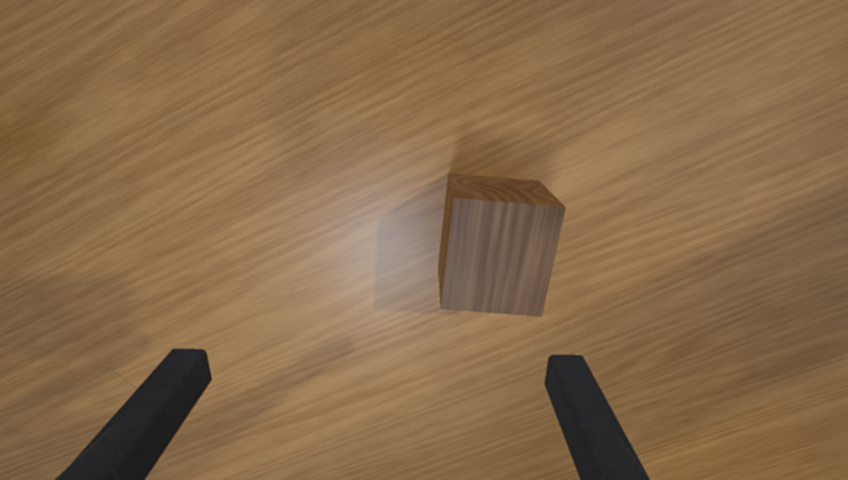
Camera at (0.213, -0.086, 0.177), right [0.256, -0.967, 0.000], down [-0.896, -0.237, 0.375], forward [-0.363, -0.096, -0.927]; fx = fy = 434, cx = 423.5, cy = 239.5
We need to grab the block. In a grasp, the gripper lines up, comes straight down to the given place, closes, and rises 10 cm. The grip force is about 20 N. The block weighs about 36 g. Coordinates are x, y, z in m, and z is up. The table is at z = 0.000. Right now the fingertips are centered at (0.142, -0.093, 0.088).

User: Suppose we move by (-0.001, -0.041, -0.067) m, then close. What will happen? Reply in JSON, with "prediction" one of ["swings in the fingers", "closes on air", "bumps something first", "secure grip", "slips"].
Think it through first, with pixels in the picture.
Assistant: Open fingertips: (388, 281) and (596, 285)
Their height above the table: 0.021 m
Way in: clear.
The fingers overlap it by 0.015 m from their tips.
Width at the pads: 0.038 m
Once gripped, the pads press on it head-on.
Weight: about 36 g
Center of mass: (492, 241), 0.017 m horizontally from the middle of where it's gripped
The pads can hold that.
Answer: {"prediction": "secure grip"}

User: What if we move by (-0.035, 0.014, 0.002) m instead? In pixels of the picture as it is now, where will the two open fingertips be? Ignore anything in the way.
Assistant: (143, 461) and (452, 465)

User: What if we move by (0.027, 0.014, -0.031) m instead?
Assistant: (215, 212) and (505, 217)

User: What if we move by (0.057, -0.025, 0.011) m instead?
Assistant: (343, 187) and (798, 196)

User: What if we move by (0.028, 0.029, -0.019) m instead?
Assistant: (139, 208) and (460, 214)

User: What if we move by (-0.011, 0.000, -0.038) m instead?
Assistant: (258, 318) and (505, 322)

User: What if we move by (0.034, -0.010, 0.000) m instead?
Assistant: (268, 255) and (641, 262)

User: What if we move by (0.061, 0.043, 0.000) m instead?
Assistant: (7, 63) and (450, 72)
